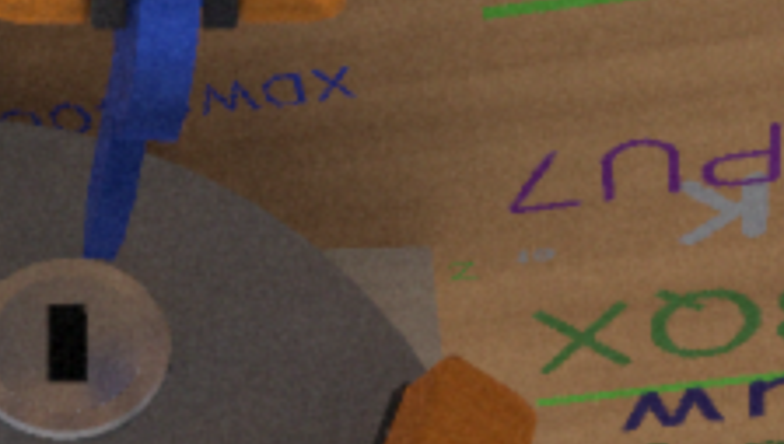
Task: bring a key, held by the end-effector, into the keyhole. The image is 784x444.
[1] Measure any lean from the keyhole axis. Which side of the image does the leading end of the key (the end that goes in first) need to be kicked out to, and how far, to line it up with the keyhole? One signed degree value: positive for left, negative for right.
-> -5.9°
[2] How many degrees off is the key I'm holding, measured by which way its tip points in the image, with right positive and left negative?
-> -5.9°
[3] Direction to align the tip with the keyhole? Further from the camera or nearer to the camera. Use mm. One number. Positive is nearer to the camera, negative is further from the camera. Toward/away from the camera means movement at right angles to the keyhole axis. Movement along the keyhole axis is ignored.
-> 3.5
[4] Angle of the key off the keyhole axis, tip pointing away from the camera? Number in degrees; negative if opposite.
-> 6.9
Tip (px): [99, 247]
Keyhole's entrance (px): [67, 343]
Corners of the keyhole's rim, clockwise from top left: [47, 304], [86, 303], [87, 382], [48, 383]
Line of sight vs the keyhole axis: 28.9°
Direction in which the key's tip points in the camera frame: [-0.11, 0.45, 0.88]
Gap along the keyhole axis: 9.1 mm
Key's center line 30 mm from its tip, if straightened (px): [90, 24]
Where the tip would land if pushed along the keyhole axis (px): [102, 304]
